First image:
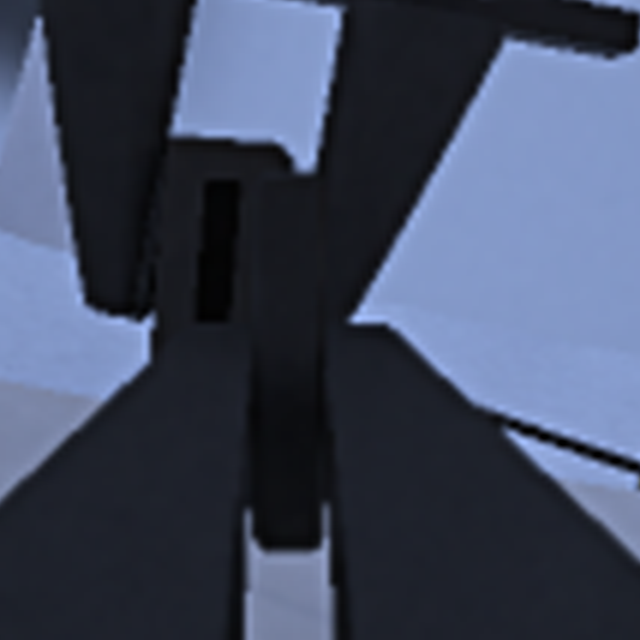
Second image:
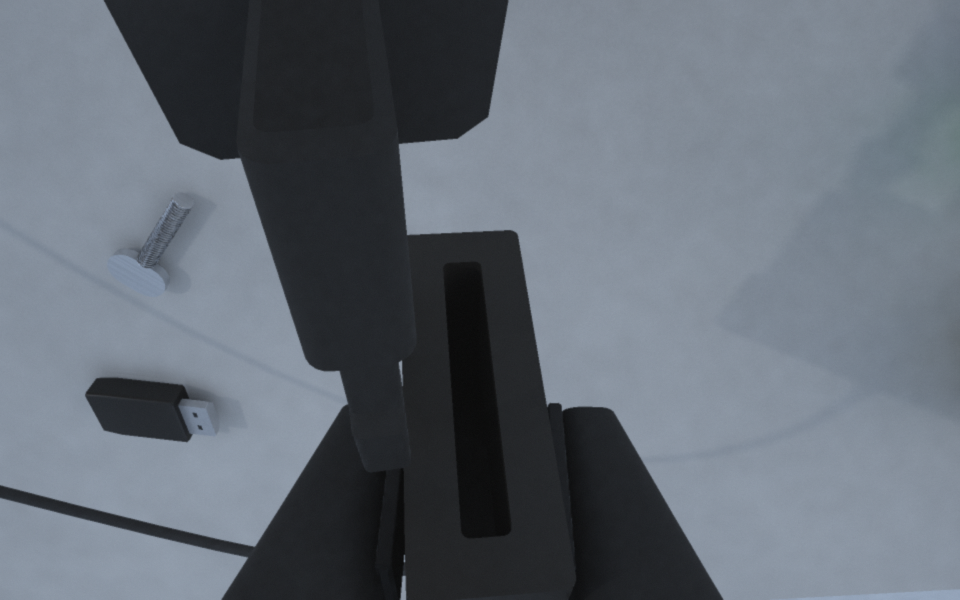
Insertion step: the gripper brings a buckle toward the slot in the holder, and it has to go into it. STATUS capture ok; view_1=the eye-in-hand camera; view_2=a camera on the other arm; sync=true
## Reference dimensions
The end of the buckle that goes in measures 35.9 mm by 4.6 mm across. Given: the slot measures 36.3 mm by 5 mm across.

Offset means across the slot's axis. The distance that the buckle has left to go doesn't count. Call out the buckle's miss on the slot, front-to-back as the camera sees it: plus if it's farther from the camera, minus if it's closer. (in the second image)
+3.9 mm

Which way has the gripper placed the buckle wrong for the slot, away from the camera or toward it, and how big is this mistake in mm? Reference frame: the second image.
Away from the camera, 3.9 mm.

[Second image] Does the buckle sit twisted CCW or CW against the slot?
It sits twisted 4.7° CCW.

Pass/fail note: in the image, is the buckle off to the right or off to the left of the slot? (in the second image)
Off to the left

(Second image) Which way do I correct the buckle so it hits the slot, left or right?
right
